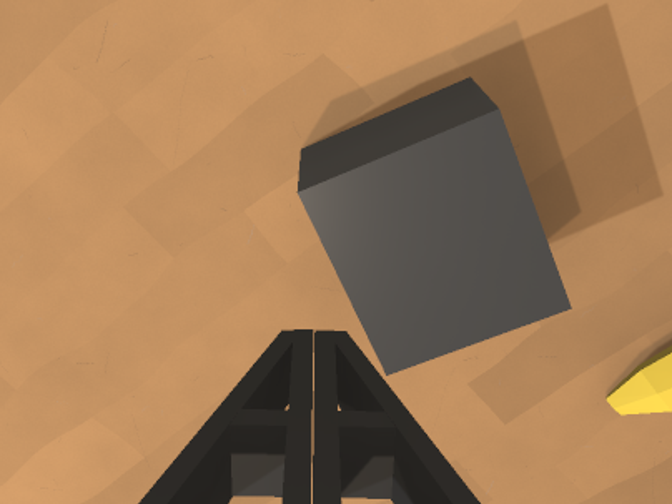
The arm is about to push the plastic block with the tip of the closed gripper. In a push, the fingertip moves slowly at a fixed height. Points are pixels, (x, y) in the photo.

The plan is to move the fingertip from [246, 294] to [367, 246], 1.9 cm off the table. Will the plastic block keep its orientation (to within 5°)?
Yes.
